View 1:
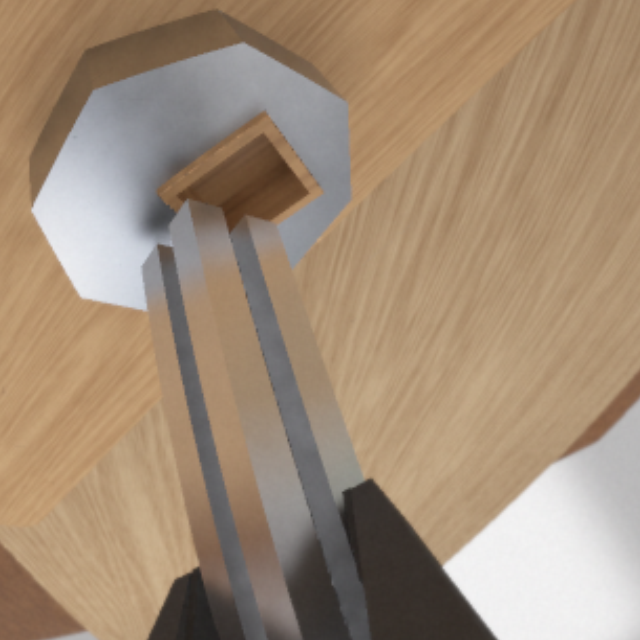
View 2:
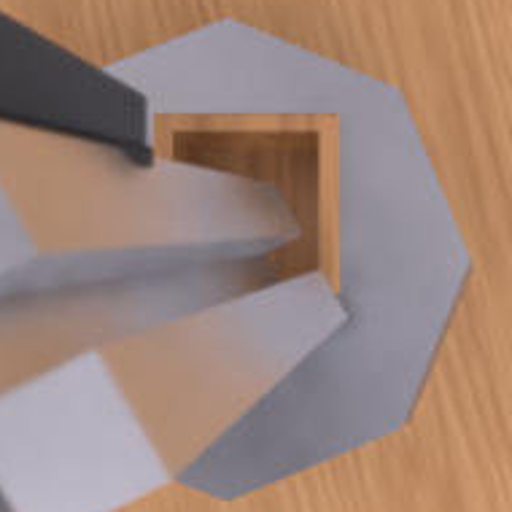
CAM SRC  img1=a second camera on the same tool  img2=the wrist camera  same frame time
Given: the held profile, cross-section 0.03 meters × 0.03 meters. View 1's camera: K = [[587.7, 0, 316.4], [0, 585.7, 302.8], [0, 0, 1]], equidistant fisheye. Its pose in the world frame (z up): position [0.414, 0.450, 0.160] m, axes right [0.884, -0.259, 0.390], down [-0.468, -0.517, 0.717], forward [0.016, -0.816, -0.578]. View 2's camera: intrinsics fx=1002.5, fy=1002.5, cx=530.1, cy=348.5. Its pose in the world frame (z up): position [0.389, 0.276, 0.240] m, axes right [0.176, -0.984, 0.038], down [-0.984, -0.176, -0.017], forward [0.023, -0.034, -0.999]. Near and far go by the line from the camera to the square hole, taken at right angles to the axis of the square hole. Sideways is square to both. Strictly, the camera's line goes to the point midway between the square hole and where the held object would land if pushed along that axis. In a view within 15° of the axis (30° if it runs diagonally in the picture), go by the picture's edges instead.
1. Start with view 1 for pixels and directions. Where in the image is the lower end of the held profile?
[207, 245]
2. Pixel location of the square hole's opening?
[246, 194]
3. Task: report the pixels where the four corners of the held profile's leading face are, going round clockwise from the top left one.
[187, 198], [276, 223], [224, 283], [140, 267]
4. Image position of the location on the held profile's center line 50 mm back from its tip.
[245, 395]
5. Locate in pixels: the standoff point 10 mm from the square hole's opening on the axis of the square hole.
[256, 214]
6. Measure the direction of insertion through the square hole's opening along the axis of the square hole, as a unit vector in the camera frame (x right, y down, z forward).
[-0.39, -0.72, 0.58]
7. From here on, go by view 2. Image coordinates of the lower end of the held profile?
[245, 285]
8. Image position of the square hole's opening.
[245, 203]
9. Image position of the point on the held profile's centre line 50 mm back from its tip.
[179, 305]
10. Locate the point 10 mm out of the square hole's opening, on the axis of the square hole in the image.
[233, 195]
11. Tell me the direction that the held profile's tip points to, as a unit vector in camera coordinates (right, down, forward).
[-0.08, -0.12, 0.99]
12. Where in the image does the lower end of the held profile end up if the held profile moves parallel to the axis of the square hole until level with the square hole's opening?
[253, 288]
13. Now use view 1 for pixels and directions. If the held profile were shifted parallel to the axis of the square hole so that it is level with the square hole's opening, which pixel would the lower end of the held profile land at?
[201, 230]
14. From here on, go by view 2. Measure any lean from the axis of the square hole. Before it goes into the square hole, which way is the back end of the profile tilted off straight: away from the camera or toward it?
The back end is tilted 5.8° toward the camera.
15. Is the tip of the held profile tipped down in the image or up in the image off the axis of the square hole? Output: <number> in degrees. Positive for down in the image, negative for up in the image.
-6.1
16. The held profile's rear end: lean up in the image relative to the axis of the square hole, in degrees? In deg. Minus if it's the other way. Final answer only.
-6.1
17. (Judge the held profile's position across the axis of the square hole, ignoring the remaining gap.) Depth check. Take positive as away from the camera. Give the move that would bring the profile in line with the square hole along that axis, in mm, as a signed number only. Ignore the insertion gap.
+9.3
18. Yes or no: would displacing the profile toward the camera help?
No
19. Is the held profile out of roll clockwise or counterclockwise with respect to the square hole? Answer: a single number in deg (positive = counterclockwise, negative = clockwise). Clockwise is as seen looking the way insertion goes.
27.0
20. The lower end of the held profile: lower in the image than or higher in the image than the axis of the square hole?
lower
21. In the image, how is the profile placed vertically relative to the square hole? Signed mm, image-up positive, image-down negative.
-15.1 mm
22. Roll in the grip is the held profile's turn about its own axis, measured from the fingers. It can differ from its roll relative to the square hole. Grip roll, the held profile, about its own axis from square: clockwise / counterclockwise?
counterclockwise
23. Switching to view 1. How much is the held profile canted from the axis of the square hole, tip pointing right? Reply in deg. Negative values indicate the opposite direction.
7.2
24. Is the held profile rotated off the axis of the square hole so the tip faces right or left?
right
